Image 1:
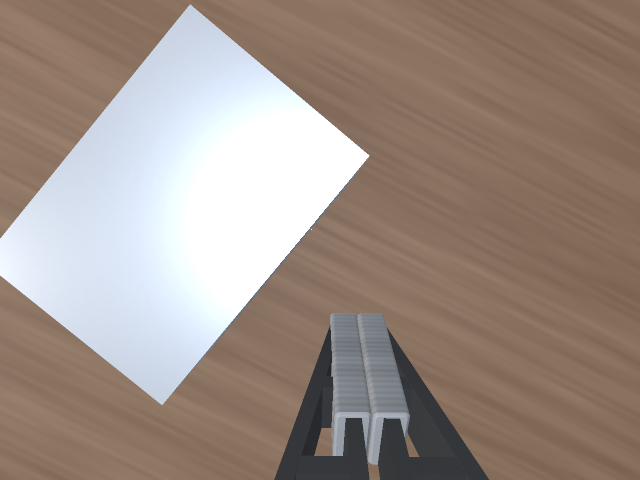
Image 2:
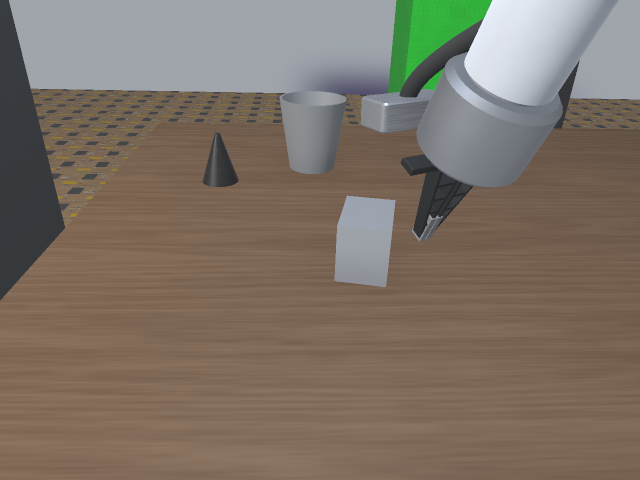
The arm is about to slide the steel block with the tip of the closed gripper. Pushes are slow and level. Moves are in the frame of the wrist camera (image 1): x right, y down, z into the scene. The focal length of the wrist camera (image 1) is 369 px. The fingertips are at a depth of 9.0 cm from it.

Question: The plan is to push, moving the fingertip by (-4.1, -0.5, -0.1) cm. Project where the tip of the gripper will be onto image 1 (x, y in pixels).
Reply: (186, 312)

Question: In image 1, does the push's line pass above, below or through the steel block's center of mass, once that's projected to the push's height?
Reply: Below it

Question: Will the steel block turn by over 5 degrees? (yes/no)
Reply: yes

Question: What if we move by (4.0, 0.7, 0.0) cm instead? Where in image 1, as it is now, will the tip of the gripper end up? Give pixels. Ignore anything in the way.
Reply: (518, 364)
